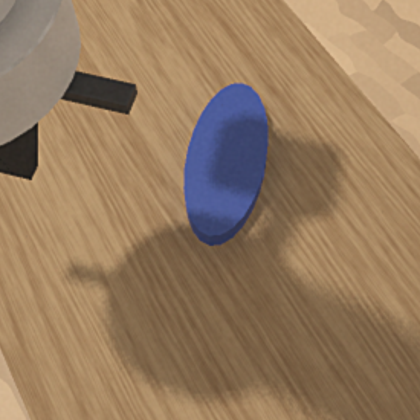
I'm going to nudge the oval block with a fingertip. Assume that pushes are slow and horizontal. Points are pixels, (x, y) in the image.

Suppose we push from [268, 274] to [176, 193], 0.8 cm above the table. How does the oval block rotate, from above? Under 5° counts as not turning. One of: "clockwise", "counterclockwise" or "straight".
clockwise
